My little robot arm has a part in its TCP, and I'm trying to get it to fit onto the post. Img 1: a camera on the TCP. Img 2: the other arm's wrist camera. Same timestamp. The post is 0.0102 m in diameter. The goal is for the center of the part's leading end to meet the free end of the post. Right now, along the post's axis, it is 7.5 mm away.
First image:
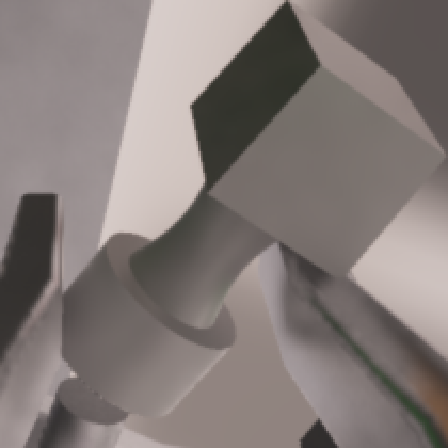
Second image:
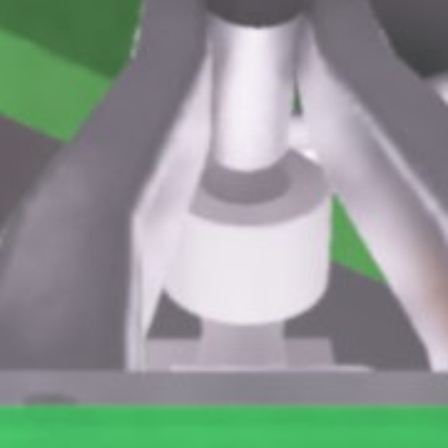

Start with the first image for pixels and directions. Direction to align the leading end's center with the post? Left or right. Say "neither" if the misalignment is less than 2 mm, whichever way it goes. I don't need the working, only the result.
neither
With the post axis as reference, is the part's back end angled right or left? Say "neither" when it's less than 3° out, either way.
right
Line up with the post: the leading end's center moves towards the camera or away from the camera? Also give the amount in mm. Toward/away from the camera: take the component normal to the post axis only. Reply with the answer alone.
0 mm
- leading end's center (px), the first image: (111, 358)
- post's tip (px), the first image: (93, 400)
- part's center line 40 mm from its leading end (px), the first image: (310, 131)
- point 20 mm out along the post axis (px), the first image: (140, 278)
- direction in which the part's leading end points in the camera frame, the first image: [-0.58, 0.71, 0.40]
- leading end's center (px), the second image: (245, 180)
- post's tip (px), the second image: (244, 137)
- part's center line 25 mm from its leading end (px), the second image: (242, 349)
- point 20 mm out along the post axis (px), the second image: (237, 245)
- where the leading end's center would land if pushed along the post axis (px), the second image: (248, 138)
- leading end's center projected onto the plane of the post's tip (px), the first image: (94, 401)
